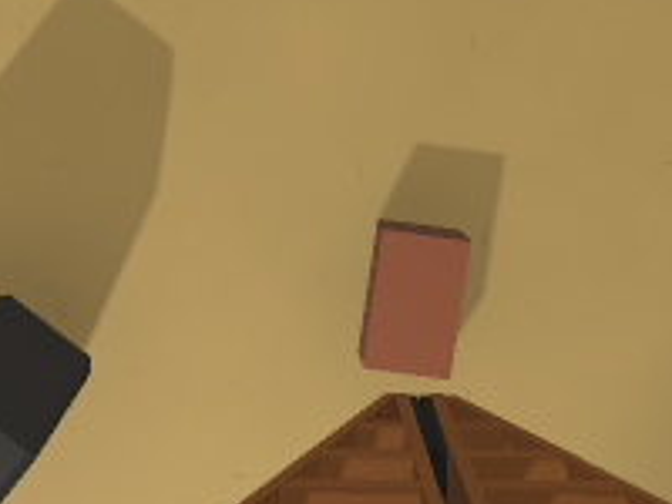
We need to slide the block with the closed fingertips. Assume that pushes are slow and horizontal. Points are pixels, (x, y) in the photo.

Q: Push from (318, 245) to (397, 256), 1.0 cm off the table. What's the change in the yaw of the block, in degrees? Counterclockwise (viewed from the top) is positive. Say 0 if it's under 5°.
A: -25

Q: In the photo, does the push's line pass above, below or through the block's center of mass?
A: Above it

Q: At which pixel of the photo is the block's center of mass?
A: (413, 297)

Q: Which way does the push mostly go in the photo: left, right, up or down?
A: right
